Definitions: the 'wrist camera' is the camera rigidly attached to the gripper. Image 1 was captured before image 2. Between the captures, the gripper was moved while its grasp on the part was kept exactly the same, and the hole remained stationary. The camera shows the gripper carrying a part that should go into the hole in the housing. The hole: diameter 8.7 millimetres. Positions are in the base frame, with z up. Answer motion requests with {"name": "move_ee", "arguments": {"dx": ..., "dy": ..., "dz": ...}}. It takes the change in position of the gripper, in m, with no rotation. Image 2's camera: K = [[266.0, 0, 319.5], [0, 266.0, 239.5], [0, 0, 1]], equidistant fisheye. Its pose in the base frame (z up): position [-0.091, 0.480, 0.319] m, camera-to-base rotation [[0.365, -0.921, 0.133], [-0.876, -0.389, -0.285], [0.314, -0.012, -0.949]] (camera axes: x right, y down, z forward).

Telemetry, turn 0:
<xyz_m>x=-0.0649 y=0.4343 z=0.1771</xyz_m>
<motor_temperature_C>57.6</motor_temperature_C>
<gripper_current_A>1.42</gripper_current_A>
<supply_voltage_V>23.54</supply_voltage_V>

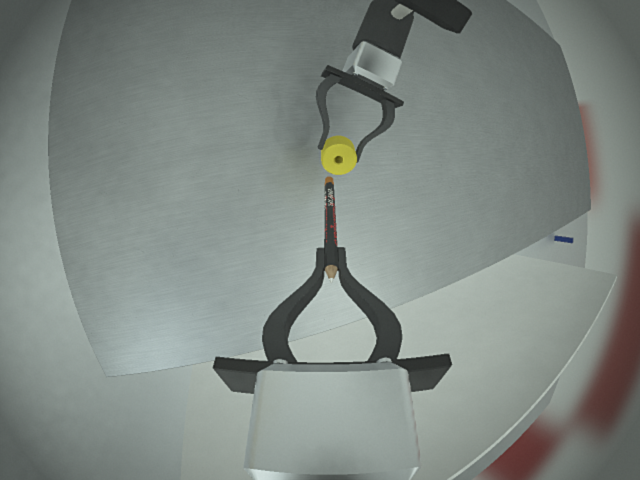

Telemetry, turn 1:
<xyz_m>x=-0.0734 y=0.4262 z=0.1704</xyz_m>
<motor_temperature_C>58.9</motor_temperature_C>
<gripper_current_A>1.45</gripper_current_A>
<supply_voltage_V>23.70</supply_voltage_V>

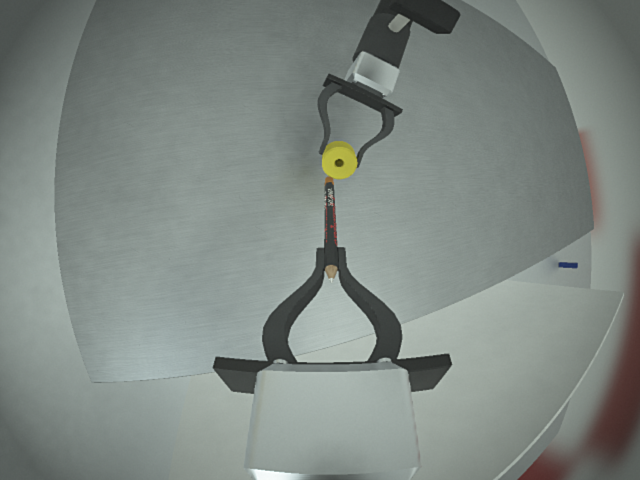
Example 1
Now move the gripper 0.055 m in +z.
{"name": "move_ee", "arguments": {"dx": 0.0000, "dy": 0.0000, "dz": 0.0550}}

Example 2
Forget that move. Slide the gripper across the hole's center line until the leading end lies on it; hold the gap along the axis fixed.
{"name": "move_ee", "arguments": {"dx": 0.0067, "dy": -0.0064, "dz": 0.0063}}

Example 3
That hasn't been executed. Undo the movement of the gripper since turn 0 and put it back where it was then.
{"name": "move_ee", "arguments": {"dx": 0.0085, "dy": 0.0081, "dz": 0.0067}}
